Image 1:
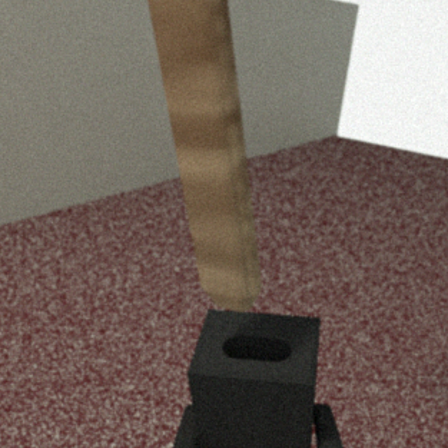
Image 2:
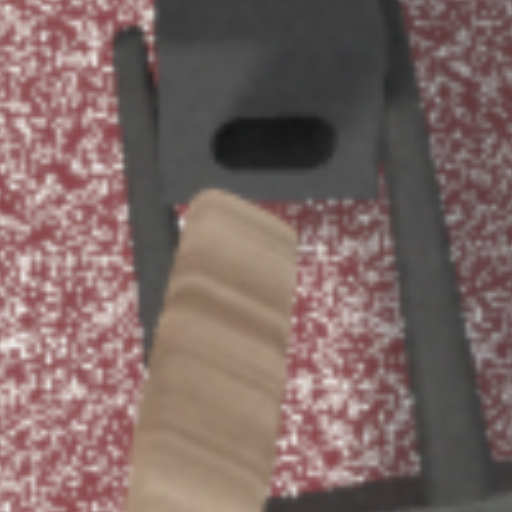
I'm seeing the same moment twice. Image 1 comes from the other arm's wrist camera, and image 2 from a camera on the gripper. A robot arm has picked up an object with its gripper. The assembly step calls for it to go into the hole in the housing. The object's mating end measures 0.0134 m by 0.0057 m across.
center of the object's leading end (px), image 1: (233, 305)
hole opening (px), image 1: (256, 348)
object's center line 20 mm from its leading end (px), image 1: (217, 202)
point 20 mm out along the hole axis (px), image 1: (254, 270)
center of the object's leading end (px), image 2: (246, 217)
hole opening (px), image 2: (273, 144)
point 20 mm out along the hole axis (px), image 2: (285, 235)
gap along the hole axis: 12.8 mm
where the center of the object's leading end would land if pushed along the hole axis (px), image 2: (240, 160)
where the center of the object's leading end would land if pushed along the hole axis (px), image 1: (236, 353)
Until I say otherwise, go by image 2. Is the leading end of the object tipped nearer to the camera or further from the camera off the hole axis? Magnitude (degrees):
further, 12 degrees
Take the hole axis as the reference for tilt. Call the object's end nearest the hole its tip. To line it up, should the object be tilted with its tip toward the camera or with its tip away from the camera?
Tilt it 12° with its tip toward the camera.
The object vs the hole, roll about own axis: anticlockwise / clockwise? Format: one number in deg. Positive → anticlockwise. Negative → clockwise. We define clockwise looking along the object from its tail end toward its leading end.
-26
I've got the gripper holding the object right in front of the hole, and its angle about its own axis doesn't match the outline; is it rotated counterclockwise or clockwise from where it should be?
It's rotated 26° clockwise from where it should be.
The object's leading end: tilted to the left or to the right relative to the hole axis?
right
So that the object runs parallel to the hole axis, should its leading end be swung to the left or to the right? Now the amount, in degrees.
left, 5 degrees
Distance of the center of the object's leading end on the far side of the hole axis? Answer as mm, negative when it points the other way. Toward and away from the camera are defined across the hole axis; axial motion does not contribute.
1.5
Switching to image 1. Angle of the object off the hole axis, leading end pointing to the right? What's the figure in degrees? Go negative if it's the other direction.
5
